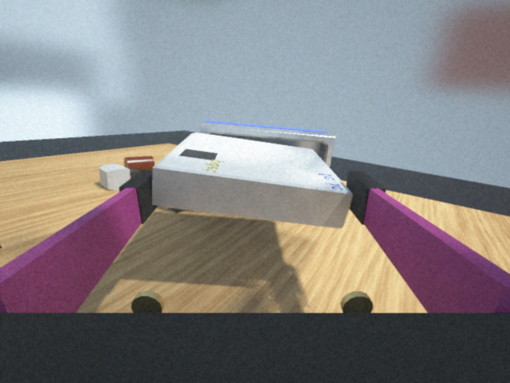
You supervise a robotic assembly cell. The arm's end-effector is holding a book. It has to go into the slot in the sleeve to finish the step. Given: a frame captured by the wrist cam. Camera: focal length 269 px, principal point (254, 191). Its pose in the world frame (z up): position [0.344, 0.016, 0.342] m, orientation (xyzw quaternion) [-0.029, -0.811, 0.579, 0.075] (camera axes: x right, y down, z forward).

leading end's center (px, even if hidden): (252, 153)
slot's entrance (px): (266, 152)
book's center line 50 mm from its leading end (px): (252, 175)
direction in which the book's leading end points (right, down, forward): [-0.01, -0.38, 0.93]
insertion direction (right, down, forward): [-0.01, -0.32, 0.95]

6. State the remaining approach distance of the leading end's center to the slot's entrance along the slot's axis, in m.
Unclear from nearly end-on: probably 0.0000 to 0.0140 m. A look from the side would settle it.
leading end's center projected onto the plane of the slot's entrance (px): (252, 151)

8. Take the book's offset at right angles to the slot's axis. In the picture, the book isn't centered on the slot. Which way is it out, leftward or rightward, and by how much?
Leftward, 10.4 mm

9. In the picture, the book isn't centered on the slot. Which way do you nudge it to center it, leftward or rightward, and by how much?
Rightward, 10.4 mm

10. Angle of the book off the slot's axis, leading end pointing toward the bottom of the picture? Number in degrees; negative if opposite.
-3

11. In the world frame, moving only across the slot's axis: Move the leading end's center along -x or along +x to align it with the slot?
-x

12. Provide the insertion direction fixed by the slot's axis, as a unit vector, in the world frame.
[-0.12, -0.99, 0.00]

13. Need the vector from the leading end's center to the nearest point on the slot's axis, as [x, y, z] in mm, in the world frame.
[-10.3, 1.3, 0.3]

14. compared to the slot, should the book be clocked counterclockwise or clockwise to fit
counterclockwise

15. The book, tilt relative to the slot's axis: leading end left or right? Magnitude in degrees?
0 degrees

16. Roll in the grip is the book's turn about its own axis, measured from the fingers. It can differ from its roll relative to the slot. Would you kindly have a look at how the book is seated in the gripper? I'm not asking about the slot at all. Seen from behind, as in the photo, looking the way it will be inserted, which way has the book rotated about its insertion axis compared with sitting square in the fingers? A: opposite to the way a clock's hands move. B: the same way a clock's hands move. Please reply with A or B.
B

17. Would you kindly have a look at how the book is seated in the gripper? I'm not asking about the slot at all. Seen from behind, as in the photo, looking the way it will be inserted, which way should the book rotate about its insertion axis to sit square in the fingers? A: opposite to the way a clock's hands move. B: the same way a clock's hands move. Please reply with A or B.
A
